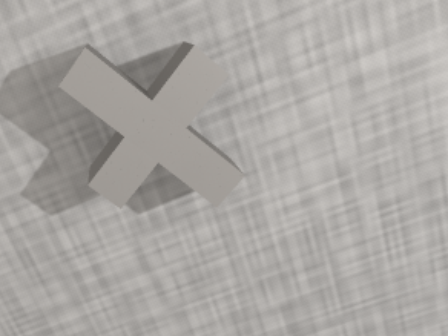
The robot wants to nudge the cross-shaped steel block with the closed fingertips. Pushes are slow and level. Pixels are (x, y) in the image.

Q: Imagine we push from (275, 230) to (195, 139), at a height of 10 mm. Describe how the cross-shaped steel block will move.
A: It slides, and turns counterclockwise by about 10° (seen from above).
